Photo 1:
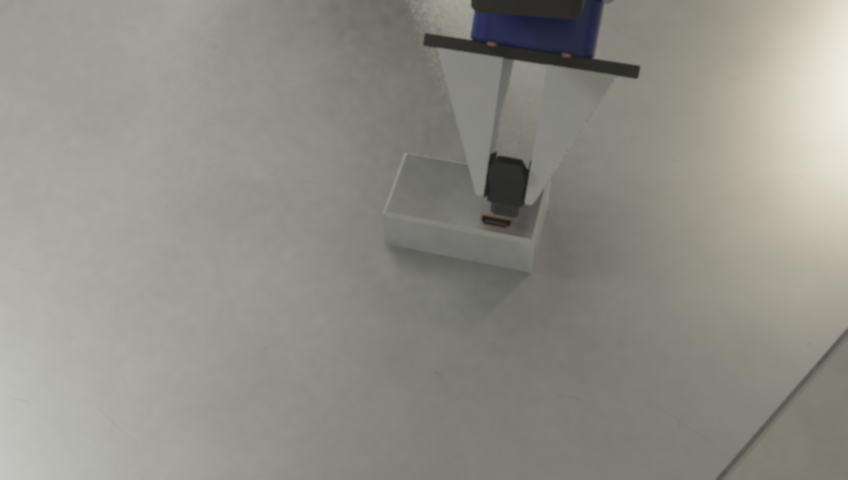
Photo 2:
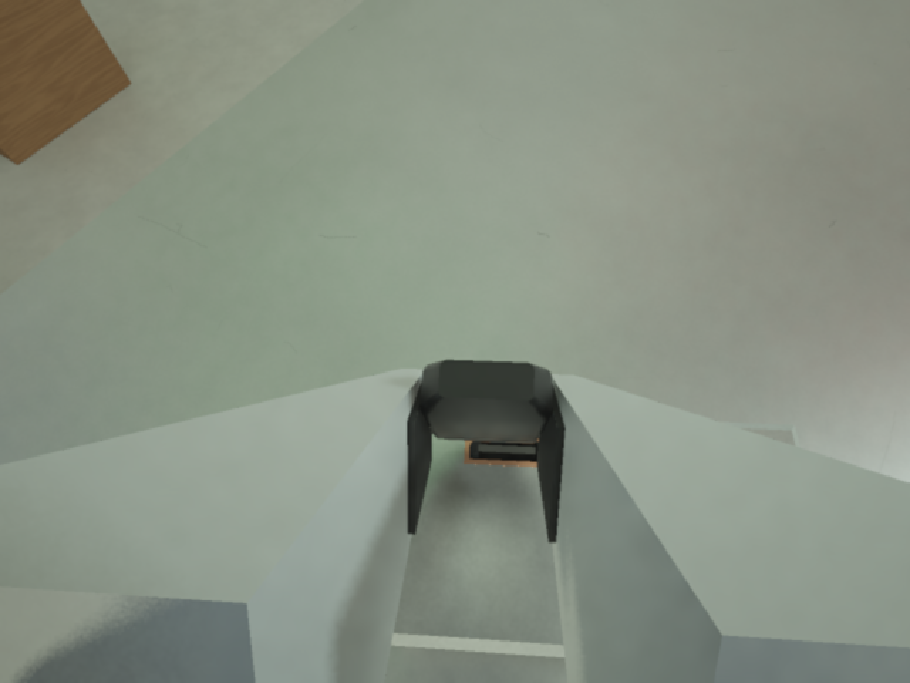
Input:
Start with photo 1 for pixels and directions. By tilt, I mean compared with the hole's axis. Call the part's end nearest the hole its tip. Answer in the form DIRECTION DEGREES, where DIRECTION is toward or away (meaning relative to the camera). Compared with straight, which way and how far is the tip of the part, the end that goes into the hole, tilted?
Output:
toward 9

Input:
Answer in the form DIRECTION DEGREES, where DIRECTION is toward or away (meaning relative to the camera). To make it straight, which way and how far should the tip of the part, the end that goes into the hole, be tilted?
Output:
away 9

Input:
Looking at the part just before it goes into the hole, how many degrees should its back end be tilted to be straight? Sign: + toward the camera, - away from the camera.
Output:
+9°

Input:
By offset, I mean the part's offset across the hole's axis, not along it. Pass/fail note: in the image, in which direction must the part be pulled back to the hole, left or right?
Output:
Left

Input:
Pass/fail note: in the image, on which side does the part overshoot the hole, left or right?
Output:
Right

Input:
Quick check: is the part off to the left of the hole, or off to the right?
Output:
It's off to the right.

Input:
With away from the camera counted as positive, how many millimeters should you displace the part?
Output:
1.2 mm

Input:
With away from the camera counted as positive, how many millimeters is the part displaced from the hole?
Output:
-1.2 mm

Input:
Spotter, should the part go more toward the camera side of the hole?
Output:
No

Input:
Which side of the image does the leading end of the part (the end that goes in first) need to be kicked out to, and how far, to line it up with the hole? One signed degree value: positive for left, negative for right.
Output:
-2°
